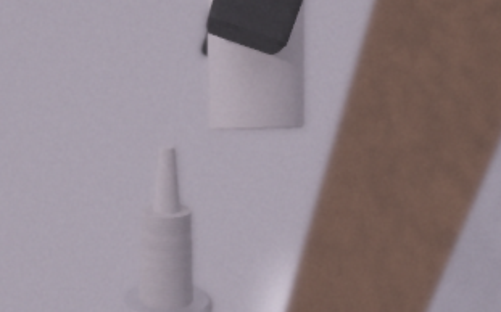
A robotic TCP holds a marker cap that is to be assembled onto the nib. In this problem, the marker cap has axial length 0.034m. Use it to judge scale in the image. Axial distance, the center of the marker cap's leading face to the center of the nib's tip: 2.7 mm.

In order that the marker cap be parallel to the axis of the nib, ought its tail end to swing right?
yes
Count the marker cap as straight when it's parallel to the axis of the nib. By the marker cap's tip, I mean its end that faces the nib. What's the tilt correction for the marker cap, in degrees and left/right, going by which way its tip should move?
2° left
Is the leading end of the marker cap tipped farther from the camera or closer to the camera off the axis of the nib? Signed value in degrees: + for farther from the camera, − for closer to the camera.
-11
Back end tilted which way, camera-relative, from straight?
Away from the camera.
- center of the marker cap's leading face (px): (256, 129)
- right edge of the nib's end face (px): (176, 146)
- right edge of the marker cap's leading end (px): (304, 128)
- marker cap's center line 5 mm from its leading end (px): (256, 93)
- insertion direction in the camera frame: [0.00, 0.95, 0.30]
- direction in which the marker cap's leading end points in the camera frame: [0.02, 0.99, 0.11]
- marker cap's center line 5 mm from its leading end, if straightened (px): (258, 93)
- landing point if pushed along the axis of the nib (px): (255, 148)
